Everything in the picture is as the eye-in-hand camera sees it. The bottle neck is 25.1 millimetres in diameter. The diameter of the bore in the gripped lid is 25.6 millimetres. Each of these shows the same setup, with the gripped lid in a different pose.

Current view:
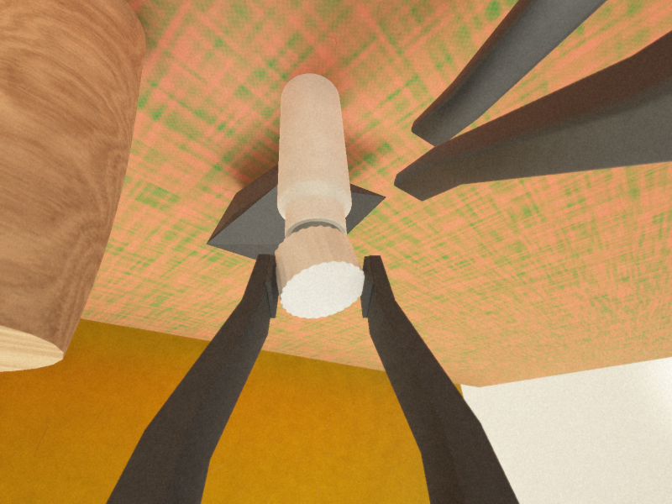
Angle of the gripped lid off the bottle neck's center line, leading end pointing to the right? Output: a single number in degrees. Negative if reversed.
-11

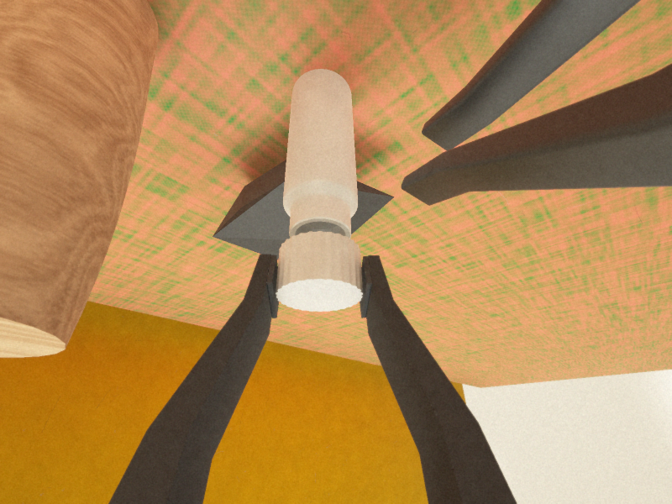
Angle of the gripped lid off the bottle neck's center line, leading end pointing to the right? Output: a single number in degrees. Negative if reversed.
0

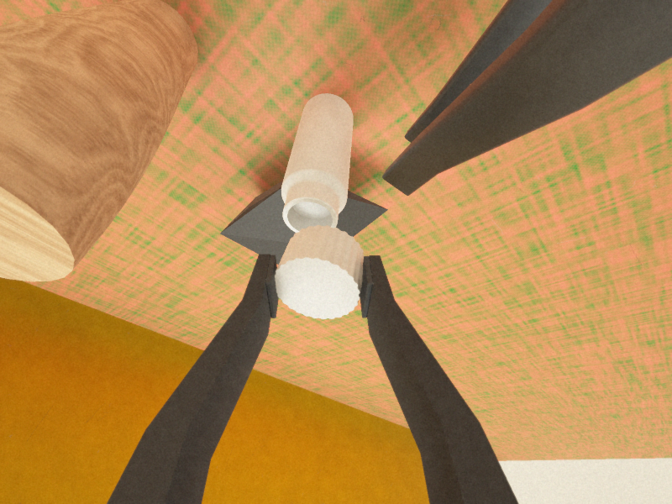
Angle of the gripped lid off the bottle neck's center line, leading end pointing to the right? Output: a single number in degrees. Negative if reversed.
7

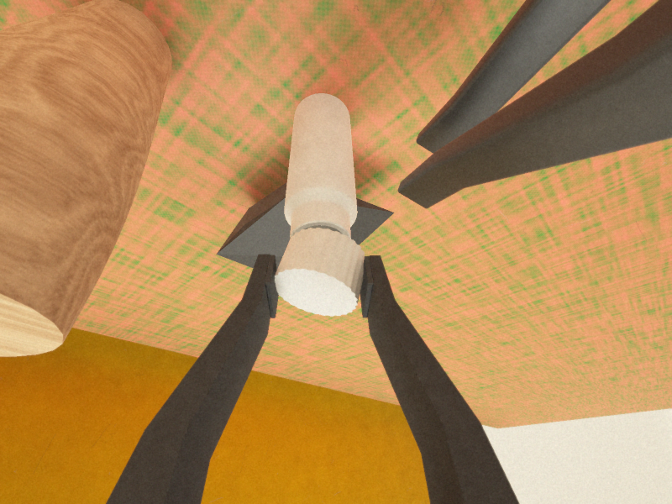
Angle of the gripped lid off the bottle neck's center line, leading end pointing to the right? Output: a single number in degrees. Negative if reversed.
14

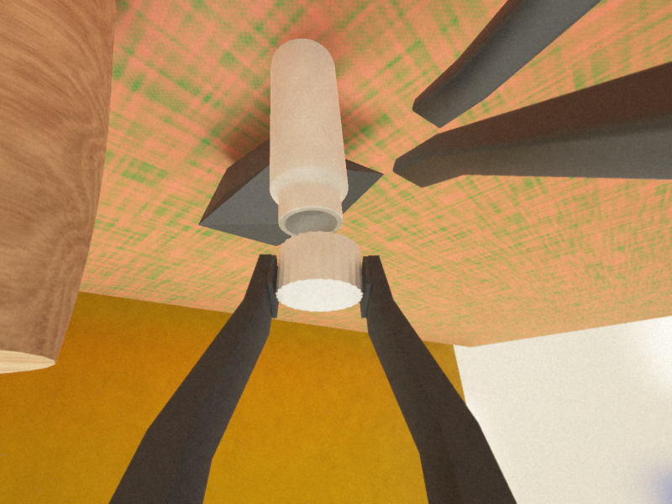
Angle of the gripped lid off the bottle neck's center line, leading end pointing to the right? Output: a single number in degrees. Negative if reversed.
4

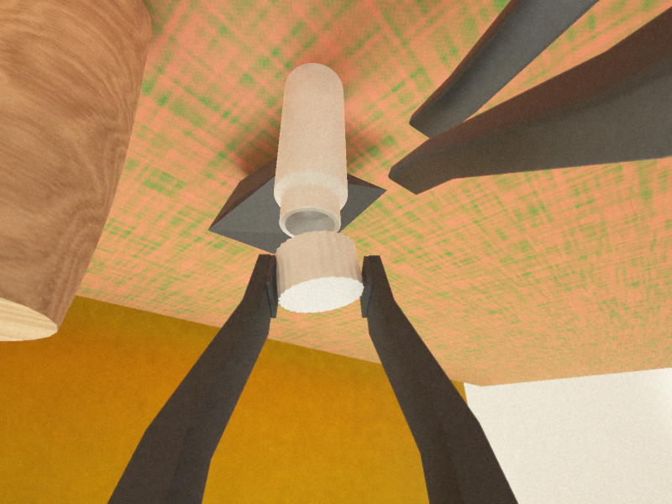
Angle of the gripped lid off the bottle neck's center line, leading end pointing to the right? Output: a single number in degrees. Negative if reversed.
-8

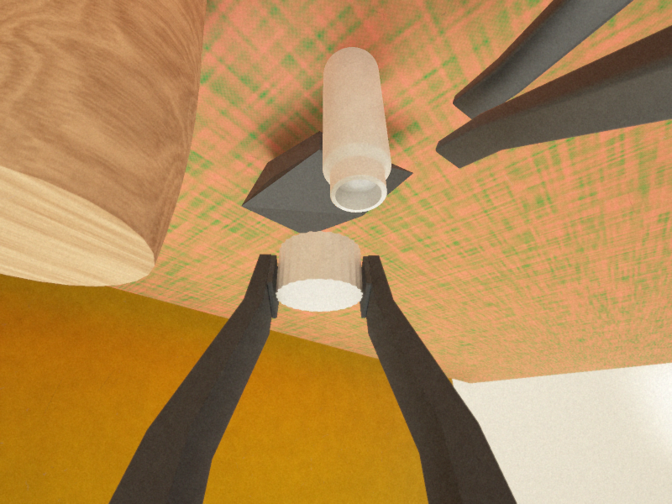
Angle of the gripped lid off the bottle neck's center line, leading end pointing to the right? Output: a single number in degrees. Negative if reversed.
0

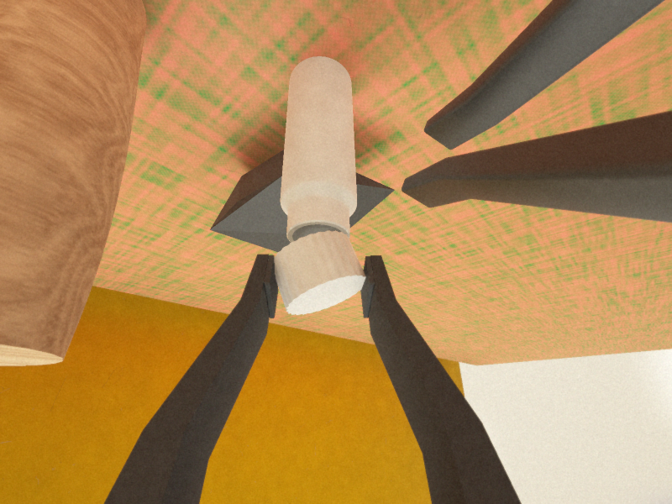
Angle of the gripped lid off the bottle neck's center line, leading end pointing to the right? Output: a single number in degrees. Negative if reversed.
-21
